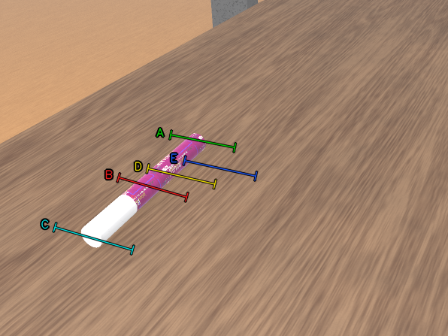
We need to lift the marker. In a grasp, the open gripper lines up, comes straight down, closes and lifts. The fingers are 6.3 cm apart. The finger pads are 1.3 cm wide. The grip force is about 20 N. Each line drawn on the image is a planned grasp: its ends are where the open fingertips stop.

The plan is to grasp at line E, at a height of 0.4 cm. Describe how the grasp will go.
A finger hits the marker on the way in.
